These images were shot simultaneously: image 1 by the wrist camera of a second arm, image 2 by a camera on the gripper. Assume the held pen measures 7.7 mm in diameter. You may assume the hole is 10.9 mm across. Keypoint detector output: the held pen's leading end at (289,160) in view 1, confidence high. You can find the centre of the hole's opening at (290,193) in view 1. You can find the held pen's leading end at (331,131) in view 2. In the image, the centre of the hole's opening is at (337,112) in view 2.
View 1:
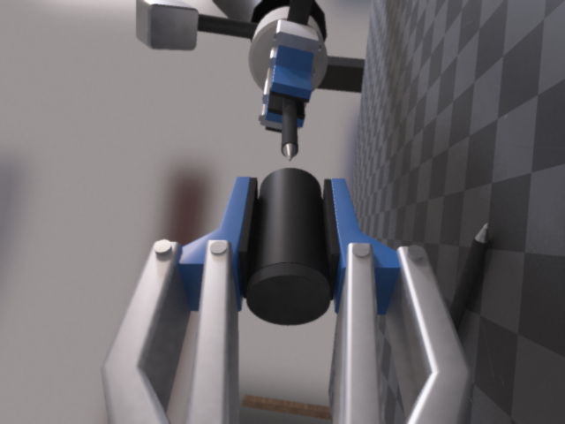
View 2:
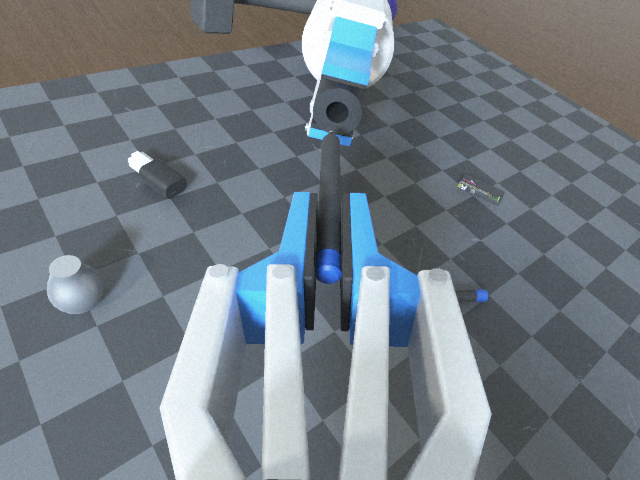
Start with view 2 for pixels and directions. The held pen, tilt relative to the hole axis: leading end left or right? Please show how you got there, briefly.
Leading end at (331,131)
50 mm back along its center line: (329,199)
If it were straight, that would be at (319,198)
The difference has a component of 10.5 px right
At about 2.83 px/mm, that's 10.5 / 2.83 = 3.7 mm
Its tail end leans asin(3.7 / 50) = 4° that way, so its leading end points left
Answer: Left
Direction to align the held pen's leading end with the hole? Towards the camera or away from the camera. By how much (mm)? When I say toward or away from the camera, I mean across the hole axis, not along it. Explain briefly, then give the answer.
View 2: leading end at (331,131), hole at (337,112)
View 1: leading end at (289,160), hole at (290,193)
Let g be the gap along the axis, d the offset away from view 2's camera, and s the offset to the right in view 2
s ≈ -1.3 mm
In view 2 it looks 8.4 mm out along the axis: 0.43 g + 0.9 d + 0.01 s = 8.4
In view 1 it looks 14.1 mm out along the axis: 0.62 g - 0.06 d - 0.78 s = 14.1
Solving: g = 21.0 mm, d = -0.7 mm
Answer: 0.7 mm away
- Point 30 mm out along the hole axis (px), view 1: (291,151)
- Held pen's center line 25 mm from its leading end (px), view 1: (289,134)
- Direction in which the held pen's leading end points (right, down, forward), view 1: [0.01, 0.59, -0.81]
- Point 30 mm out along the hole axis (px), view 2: (332,143)
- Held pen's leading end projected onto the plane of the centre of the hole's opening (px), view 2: (334,110)
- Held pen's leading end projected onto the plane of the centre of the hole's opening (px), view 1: (289,190)
